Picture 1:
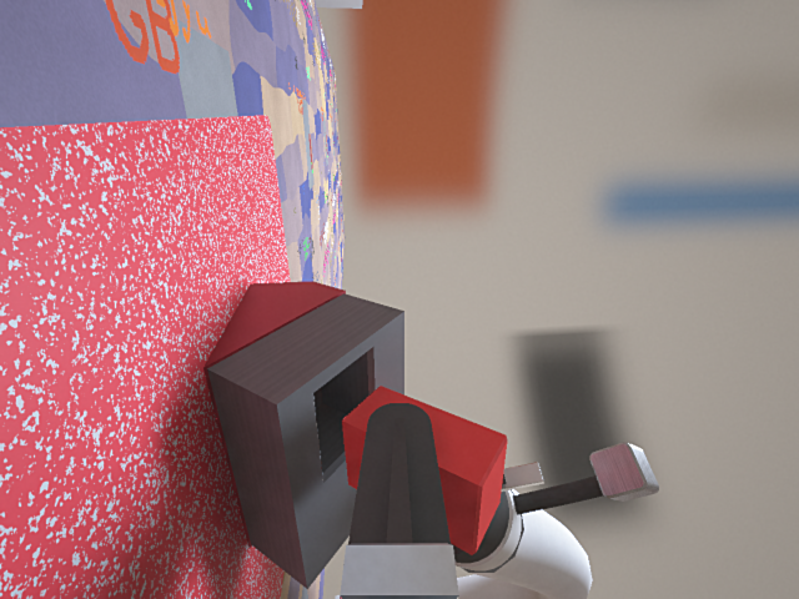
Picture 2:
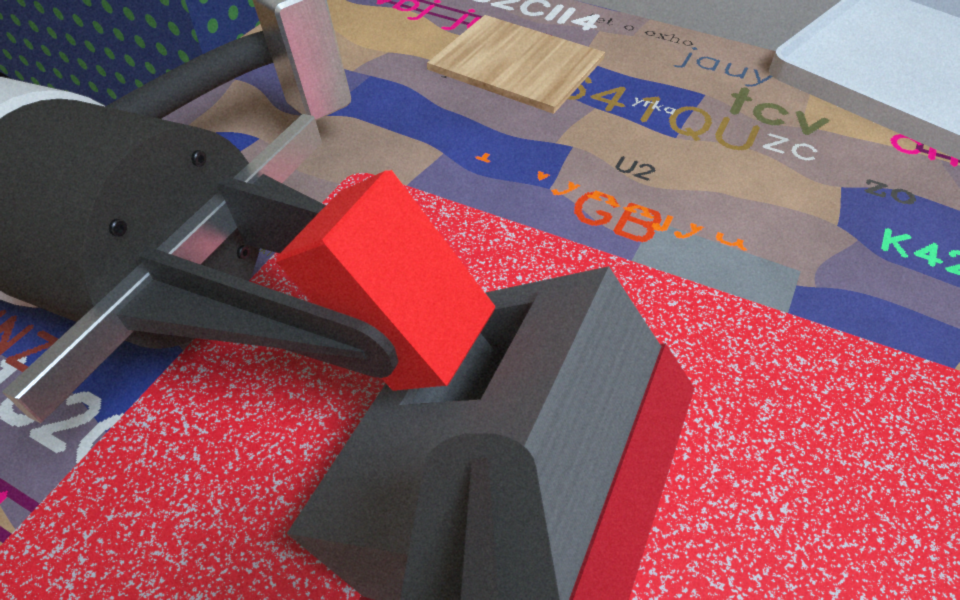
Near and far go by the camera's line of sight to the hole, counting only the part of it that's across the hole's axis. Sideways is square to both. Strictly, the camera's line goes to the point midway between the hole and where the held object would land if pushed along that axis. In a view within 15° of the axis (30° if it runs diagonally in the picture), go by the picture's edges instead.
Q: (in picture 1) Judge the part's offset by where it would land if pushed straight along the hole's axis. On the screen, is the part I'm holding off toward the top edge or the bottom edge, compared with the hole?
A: bottom
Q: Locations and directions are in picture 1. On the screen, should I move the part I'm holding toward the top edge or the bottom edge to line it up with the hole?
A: top
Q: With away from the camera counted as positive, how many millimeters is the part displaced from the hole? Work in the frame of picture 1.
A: 4.8 mm
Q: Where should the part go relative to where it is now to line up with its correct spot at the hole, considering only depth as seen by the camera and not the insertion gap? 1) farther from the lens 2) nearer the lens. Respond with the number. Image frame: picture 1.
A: 2
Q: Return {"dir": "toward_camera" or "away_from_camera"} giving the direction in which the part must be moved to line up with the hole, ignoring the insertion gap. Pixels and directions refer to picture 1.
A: {"dir": "toward_camera"}
